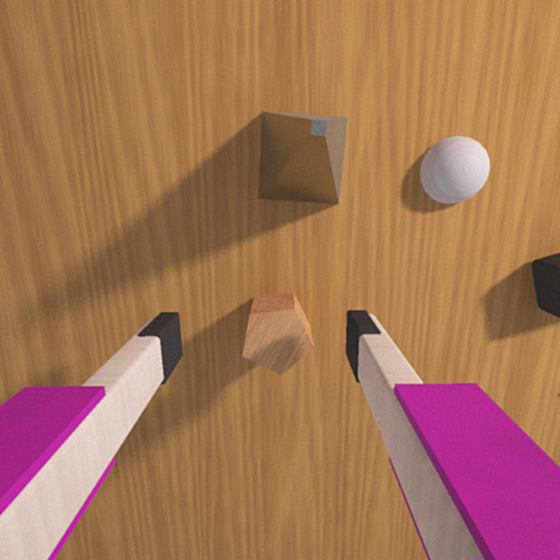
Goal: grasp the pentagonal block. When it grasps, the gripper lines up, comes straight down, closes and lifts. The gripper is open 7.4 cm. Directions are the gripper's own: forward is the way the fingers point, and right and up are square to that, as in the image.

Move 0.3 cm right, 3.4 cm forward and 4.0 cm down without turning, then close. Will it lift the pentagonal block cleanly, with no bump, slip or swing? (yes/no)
no
